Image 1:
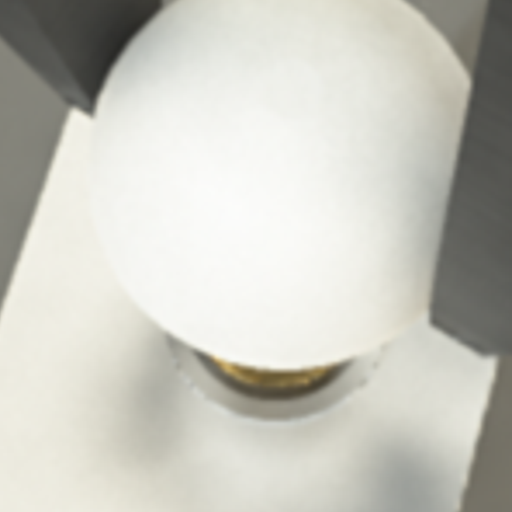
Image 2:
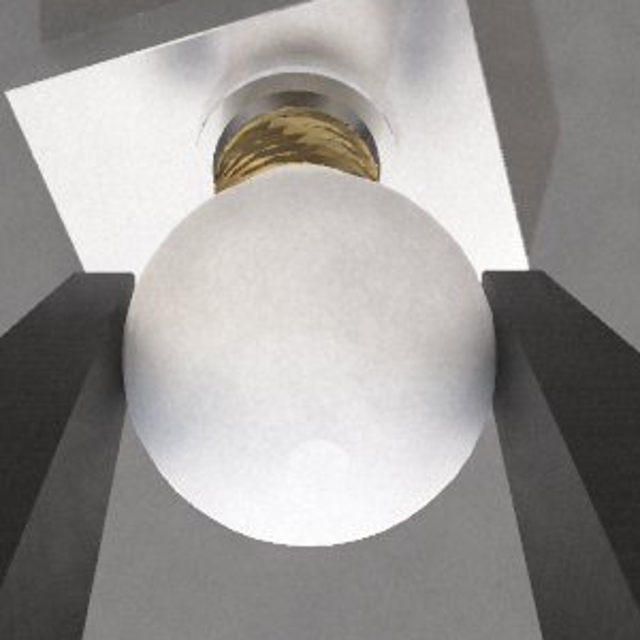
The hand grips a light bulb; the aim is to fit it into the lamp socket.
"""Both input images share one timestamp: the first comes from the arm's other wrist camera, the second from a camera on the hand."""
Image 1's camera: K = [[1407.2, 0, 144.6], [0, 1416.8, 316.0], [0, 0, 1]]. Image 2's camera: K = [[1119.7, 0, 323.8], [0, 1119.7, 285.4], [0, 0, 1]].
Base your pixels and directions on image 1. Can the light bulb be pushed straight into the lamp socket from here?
Yes. It's lined up and straight, so guide it straight in.
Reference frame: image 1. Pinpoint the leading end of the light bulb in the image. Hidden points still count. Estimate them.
(275, 302)
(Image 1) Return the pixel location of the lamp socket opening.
(275, 310)
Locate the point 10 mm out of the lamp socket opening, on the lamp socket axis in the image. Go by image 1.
(275, 291)
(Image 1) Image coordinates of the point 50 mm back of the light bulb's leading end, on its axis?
(284, 181)
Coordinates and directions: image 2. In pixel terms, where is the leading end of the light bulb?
(296, 182)
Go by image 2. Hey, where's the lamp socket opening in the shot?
(296, 171)
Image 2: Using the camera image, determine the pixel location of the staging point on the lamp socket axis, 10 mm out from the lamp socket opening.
(296, 196)
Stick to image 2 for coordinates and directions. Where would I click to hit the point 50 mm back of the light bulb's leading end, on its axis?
(308, 341)
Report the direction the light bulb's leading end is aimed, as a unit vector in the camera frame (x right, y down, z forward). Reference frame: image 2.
[-0.05, -0.45, 0.89]
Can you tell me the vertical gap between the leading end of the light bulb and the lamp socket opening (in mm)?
4 mm
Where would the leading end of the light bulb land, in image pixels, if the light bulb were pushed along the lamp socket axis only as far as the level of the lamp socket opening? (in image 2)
(296, 171)
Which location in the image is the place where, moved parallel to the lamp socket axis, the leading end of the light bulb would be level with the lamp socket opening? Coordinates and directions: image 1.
(275, 310)
